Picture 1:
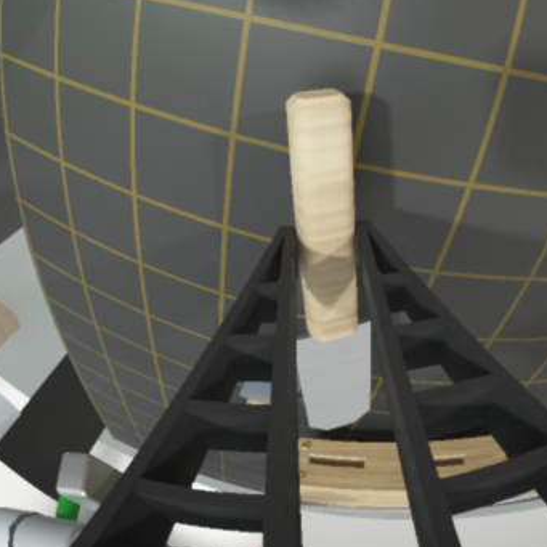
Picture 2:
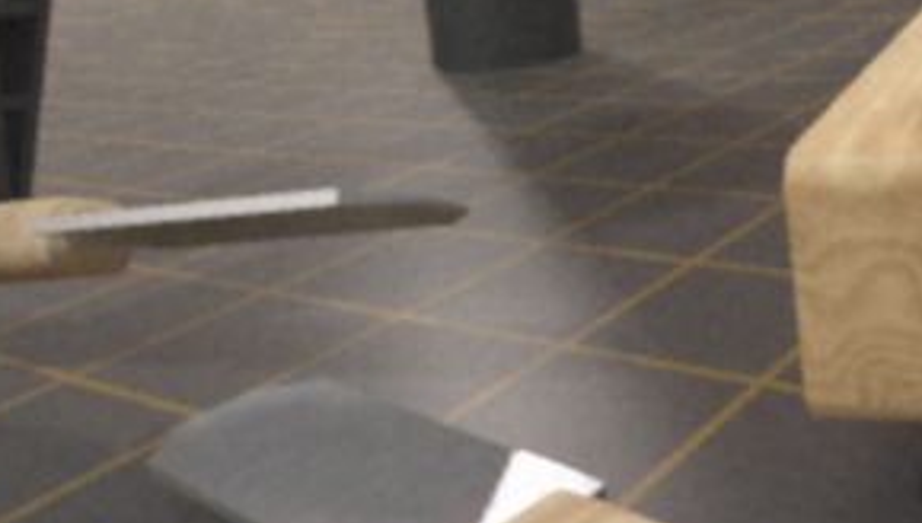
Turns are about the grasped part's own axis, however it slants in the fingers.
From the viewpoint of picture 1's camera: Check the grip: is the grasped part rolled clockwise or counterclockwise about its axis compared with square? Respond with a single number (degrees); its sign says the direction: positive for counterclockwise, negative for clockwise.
+16
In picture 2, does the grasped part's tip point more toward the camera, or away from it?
toward
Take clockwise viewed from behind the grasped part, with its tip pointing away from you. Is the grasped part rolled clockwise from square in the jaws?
no
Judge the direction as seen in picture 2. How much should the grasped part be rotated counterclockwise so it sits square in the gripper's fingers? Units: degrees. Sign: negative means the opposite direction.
+16
